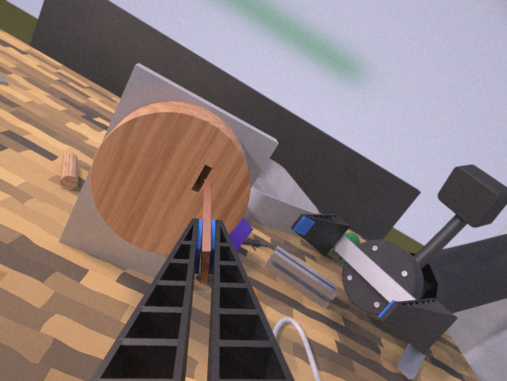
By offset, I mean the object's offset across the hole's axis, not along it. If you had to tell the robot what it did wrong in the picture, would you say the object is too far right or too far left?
I'd say it's too far right.
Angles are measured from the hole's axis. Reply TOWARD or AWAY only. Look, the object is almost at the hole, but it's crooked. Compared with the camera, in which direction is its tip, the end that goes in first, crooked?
TOWARD
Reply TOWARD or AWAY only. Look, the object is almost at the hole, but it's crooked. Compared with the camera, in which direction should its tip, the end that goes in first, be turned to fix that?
AWAY
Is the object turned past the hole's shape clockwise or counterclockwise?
counterclockwise
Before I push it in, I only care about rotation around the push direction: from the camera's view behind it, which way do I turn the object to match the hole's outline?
Clockwise
